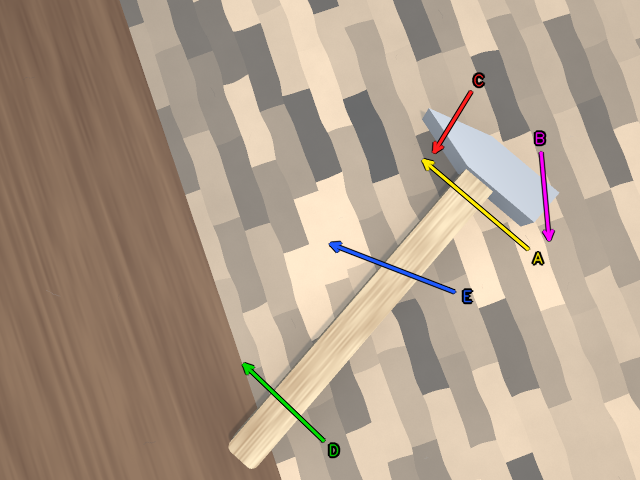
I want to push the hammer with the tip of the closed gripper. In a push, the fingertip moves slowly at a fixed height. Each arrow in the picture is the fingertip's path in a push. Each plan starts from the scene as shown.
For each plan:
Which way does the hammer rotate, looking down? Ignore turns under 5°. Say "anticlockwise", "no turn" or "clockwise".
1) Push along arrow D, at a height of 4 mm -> clockwise
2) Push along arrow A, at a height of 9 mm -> clockwise
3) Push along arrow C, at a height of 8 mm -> anticlockwise
